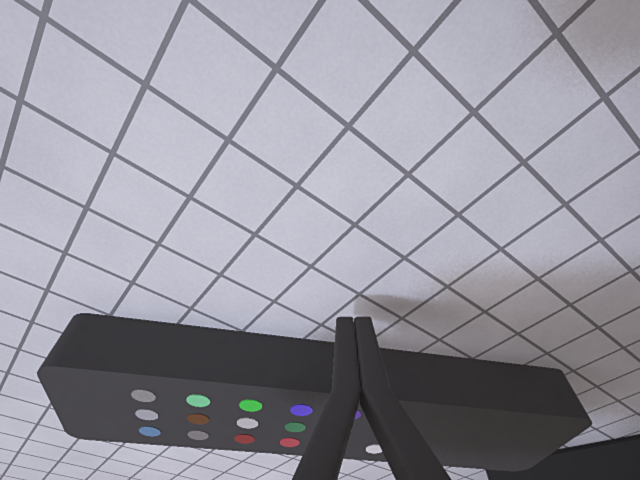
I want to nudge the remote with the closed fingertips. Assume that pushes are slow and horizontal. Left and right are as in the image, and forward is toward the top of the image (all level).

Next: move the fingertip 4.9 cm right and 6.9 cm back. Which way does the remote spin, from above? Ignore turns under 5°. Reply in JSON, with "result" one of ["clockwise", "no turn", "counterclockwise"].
{"result": "clockwise"}
